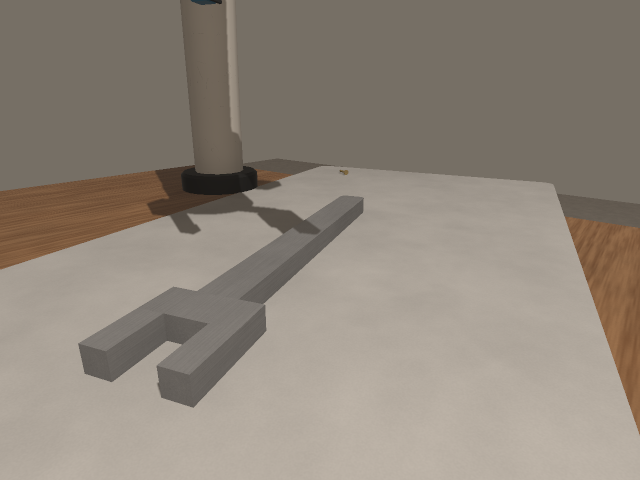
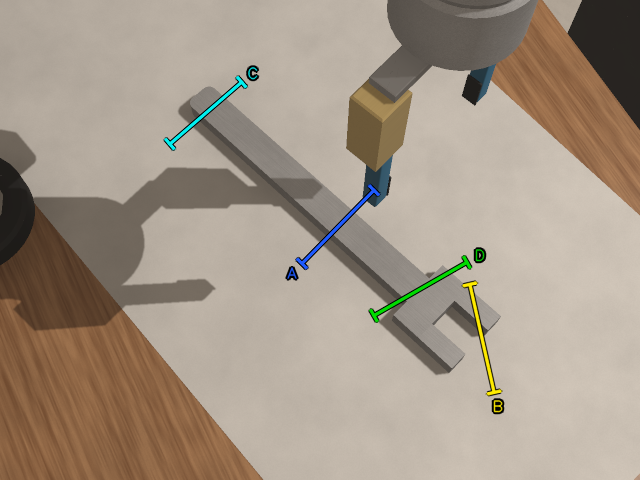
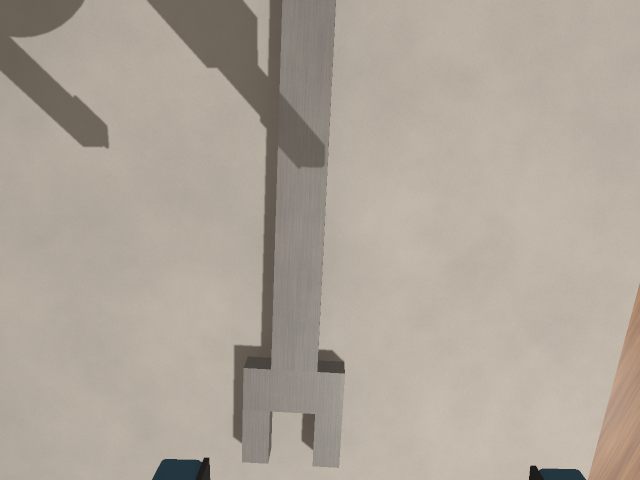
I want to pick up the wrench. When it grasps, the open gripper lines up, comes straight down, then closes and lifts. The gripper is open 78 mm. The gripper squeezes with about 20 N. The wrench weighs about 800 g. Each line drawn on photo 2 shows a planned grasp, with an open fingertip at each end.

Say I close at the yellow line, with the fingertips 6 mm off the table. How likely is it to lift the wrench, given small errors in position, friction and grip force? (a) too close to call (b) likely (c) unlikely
c
